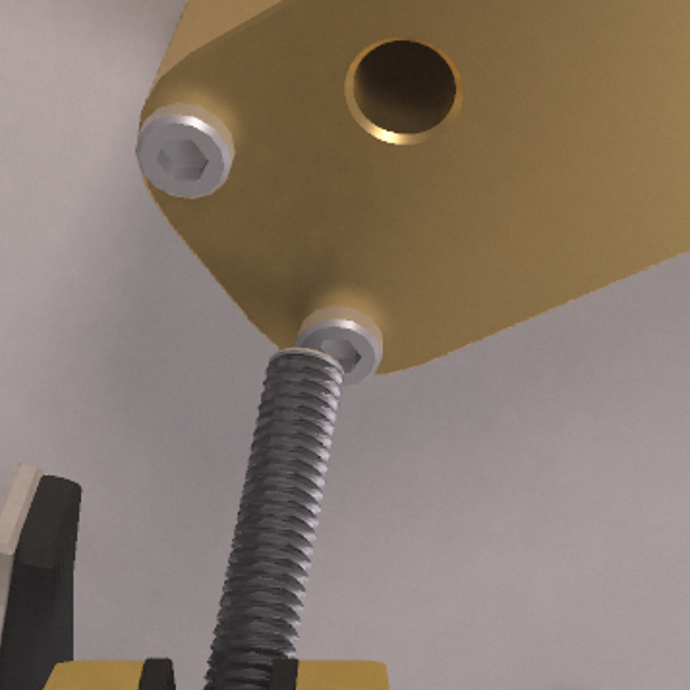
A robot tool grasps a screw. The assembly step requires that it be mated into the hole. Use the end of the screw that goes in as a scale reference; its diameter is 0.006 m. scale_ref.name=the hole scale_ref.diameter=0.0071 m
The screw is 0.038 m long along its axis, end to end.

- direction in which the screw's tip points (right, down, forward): [0.13, -0.89, 0.44]
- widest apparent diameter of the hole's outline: 104 px
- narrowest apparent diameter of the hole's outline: 93 px
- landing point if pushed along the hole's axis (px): (313, 328)
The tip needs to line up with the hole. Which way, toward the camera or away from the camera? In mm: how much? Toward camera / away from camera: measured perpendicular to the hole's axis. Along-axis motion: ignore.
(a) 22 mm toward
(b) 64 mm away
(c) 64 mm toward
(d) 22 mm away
a
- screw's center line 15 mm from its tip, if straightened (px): (280, 505)
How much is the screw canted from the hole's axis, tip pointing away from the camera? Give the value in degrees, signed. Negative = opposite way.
-21
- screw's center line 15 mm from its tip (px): (272, 547)
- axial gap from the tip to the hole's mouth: 5 mm
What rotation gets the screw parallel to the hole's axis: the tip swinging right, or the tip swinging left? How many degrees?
1 deg left
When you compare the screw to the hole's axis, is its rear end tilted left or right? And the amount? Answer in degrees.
1 deg left
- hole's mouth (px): (403, 92)
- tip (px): (306, 365)
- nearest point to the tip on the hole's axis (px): (399, 126)
